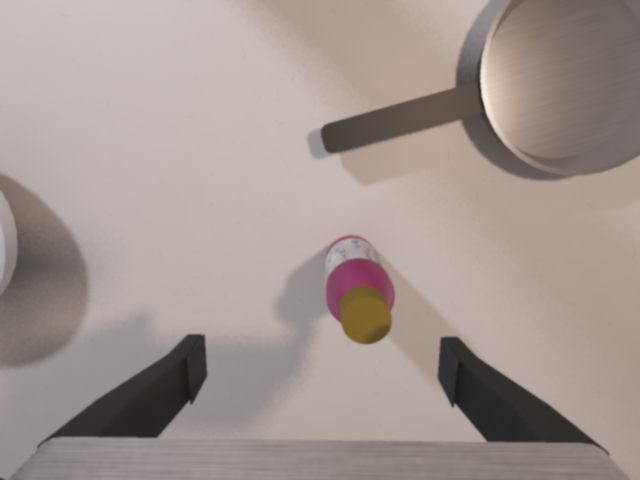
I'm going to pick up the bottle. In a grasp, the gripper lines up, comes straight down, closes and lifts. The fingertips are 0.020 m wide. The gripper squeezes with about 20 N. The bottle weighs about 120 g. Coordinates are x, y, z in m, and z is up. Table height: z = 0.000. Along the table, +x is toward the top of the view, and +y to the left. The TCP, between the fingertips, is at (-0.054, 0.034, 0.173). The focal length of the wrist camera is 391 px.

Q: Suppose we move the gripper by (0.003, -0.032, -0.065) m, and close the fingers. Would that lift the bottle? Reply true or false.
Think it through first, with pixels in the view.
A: Open fingertips: (292, 295) and (461, 297)
Their height above the table: 0.108 m
Way in: clear.
The fingers overlap it by 0.019 m from their tips.
Width at the pads: 0.028 m
Once gripped, the pads press on it head-on.
Weight: about 120 g
Center of mass: (356, 280), 0.007 m horizontally from the middle of where it's gripped
The pads can hold that.
Answer: true
